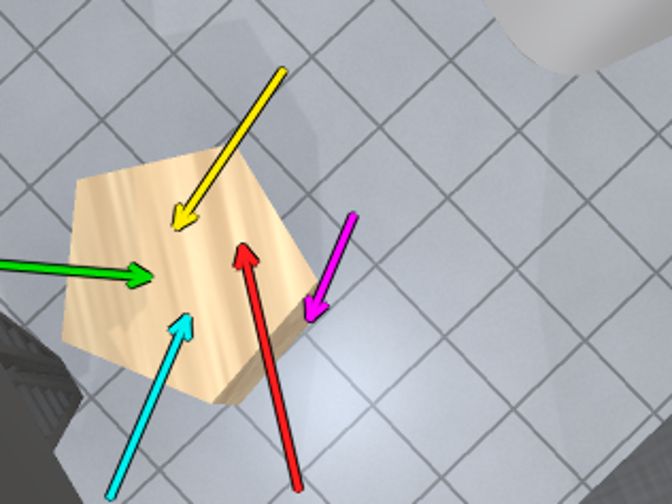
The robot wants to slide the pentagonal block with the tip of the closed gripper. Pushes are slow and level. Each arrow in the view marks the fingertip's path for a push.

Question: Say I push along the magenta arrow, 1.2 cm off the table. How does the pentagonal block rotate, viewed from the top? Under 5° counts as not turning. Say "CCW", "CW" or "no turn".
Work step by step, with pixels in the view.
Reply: The push goes from (353, 215) to (310, 318).
In the view, it goes mostly down.
The center of mass is at (199, 284). Projected to the push's height, it's at (205, 289).
The push's line passes right of the center of mass.
Pushing down, right of the center of mass, turns it clockwise.
Answer: CW
